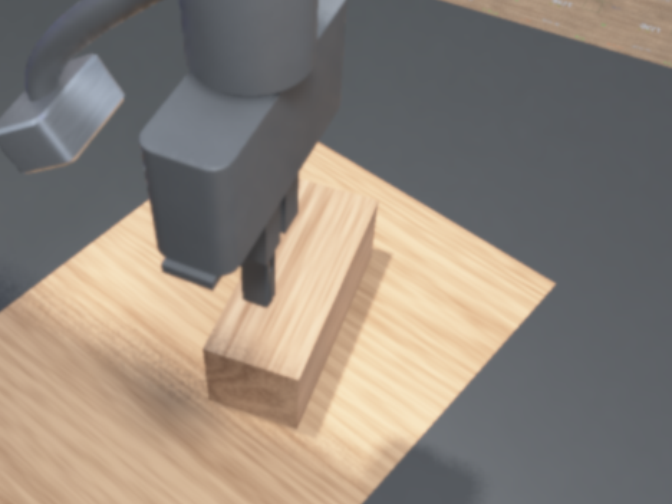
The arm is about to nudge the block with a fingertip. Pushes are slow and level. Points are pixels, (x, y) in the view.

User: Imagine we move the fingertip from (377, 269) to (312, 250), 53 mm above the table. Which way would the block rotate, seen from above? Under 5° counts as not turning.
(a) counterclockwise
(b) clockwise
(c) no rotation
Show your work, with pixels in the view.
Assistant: In the view, it goes mostly left.
The center of mass is at (295, 297). Projected to the push's height, it's at (295, 276).
The push's line passes above the center of mass.
Pushing left, above the center of mass, turns it counterclockwise.
Answer: a
